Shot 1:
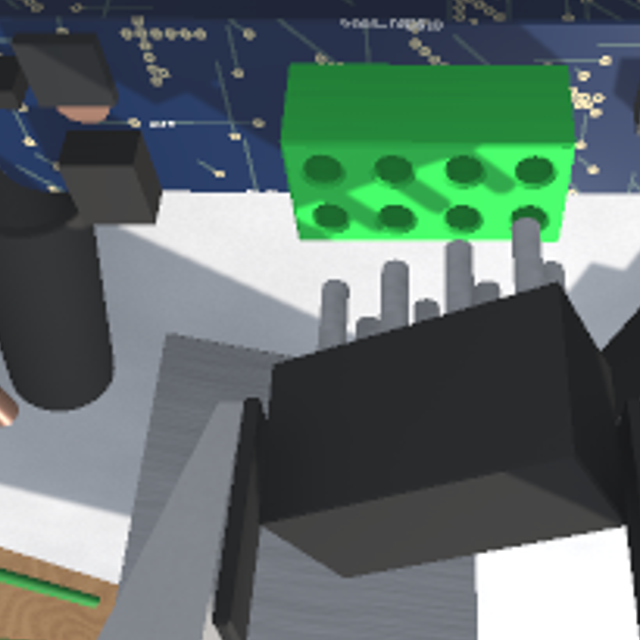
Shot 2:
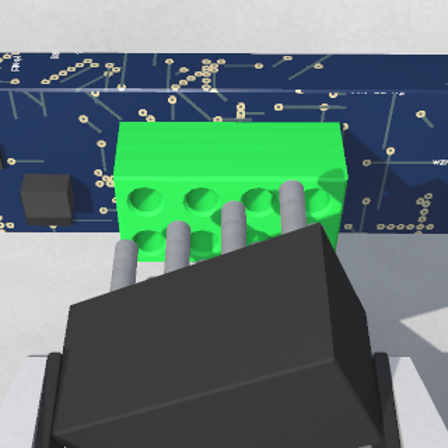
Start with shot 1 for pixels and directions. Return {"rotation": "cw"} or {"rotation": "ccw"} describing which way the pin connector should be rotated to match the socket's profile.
{"rotation": "cw"}
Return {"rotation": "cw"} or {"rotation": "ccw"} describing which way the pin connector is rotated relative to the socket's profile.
{"rotation": "ccw"}
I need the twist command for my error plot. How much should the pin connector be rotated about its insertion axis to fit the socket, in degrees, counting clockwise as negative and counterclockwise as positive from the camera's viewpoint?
-26°
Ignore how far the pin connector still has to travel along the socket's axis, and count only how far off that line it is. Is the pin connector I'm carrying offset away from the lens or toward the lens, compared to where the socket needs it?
It's offset away from the lens.
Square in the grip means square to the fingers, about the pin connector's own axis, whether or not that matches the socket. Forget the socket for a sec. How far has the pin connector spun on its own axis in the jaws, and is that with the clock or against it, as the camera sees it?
25 degrees against the clock
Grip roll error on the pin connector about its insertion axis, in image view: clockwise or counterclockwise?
counterclockwise
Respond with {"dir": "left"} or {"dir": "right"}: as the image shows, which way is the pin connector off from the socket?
{"dir": "right"}
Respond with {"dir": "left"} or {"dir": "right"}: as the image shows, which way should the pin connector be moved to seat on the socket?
{"dir": "left"}
